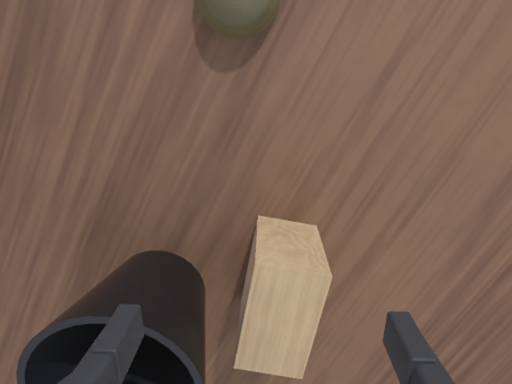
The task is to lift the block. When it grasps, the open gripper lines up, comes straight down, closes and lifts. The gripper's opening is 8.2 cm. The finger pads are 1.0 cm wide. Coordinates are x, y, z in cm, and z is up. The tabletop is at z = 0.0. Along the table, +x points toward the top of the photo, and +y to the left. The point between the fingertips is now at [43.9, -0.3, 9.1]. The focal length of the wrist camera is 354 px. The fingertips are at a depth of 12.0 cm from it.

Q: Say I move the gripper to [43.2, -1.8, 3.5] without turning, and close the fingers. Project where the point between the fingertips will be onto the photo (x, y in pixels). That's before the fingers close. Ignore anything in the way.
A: [293, 258]

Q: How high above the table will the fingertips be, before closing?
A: 3.5 cm

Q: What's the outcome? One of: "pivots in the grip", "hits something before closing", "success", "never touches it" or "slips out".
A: success
